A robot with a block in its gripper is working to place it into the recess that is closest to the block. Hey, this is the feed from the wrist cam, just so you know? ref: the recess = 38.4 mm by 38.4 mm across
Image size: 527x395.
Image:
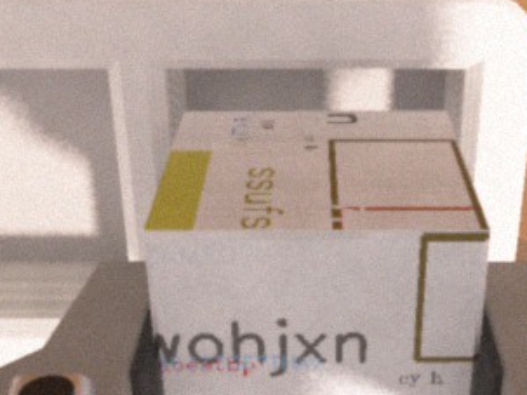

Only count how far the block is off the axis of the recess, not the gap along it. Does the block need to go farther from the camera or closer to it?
Farther from the camera, by 1.4 mm.
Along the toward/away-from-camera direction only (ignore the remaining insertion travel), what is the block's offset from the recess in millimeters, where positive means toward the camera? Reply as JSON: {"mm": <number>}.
{"mm": 1.4}
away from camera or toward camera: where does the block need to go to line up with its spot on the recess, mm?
away from camera, 1.4 mm
